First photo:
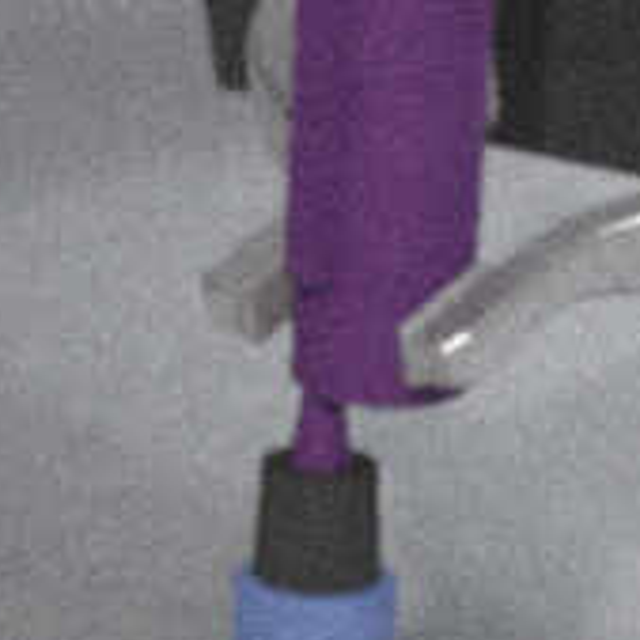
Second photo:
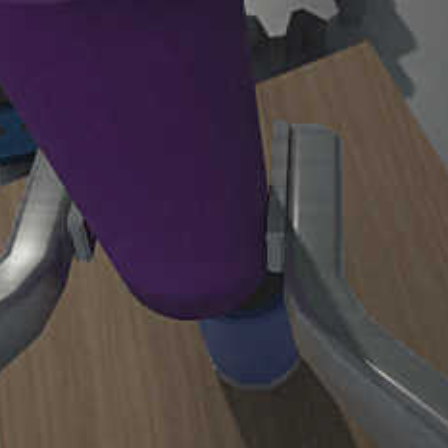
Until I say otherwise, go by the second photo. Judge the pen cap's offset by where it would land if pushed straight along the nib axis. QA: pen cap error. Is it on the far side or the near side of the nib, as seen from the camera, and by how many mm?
Near side, 2.7 mm

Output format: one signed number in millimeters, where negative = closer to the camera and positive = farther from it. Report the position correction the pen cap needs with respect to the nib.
2.7

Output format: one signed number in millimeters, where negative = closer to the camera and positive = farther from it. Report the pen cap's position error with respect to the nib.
-2.7

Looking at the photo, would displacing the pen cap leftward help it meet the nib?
No

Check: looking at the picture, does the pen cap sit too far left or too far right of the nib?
Too far left

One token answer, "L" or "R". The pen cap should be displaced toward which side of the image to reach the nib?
R
